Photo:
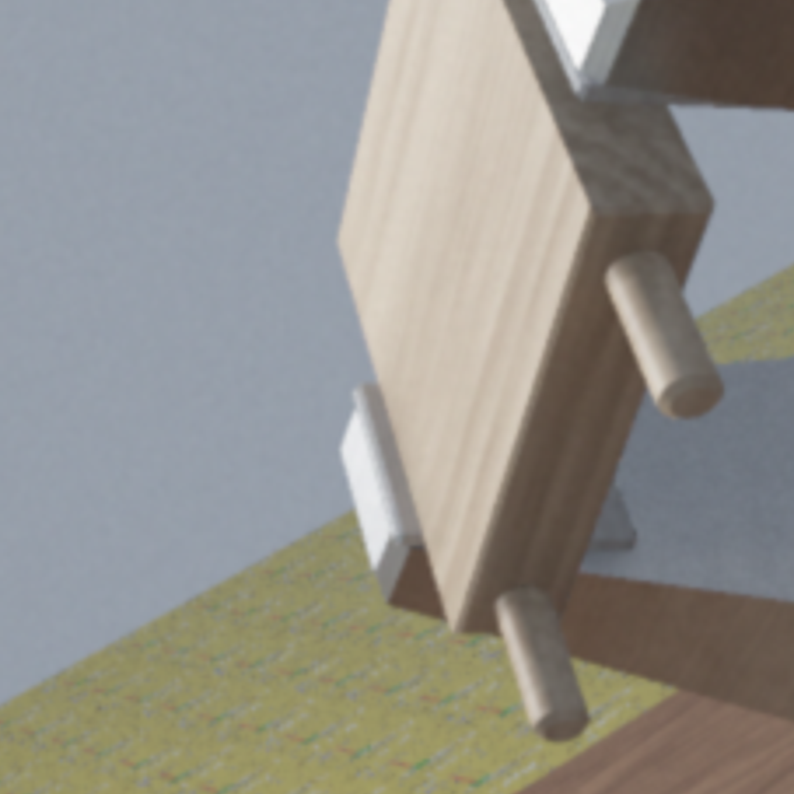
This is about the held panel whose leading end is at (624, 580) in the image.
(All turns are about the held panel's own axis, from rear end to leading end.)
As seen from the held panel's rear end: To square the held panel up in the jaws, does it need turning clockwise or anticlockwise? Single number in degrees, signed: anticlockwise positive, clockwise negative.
4.8

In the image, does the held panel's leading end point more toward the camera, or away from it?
Toward

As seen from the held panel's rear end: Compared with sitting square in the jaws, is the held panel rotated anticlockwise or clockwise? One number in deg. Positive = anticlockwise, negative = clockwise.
-4.8
